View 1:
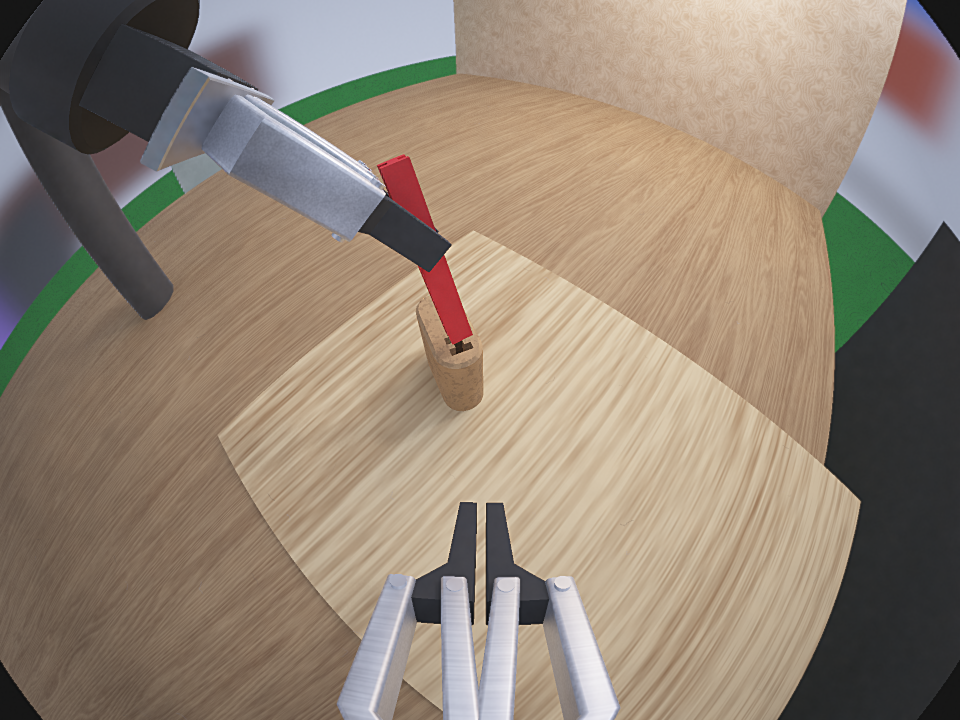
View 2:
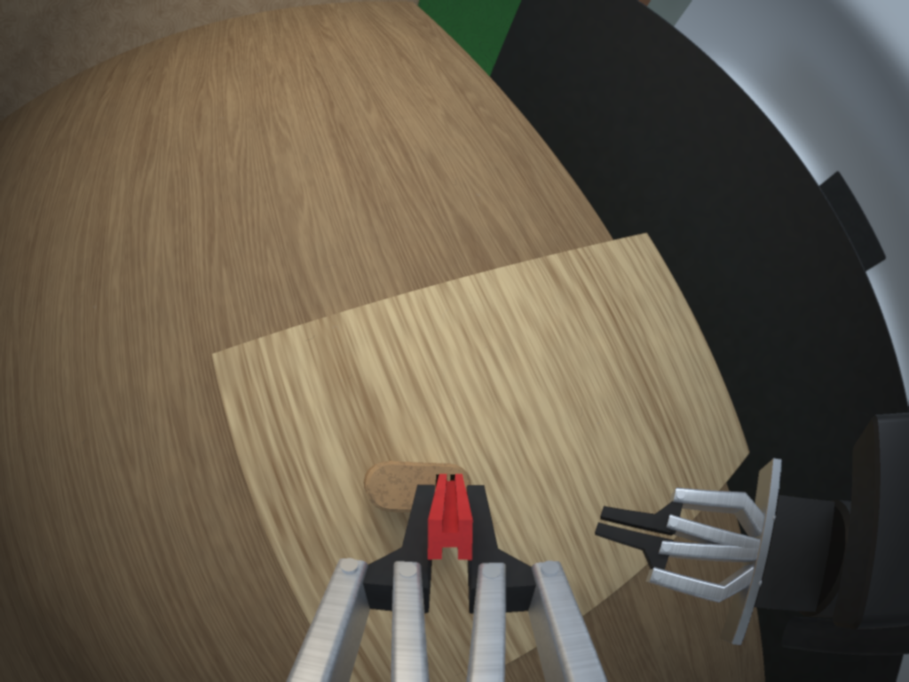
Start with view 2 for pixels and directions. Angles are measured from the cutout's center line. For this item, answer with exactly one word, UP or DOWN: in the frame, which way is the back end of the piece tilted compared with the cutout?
DOWN
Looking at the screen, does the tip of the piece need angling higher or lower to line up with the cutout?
Lower
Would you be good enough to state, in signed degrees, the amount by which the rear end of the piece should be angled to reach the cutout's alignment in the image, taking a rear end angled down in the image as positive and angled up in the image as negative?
-8°
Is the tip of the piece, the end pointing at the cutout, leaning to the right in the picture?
Yes
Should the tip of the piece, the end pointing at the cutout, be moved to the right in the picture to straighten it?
No
